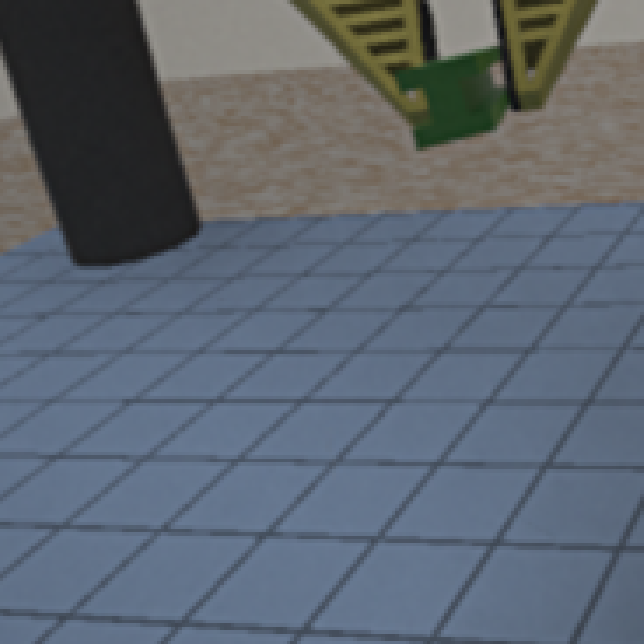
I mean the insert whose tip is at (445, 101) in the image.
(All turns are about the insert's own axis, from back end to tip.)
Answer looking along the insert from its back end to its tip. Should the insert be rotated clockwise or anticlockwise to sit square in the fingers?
Anticlockwise
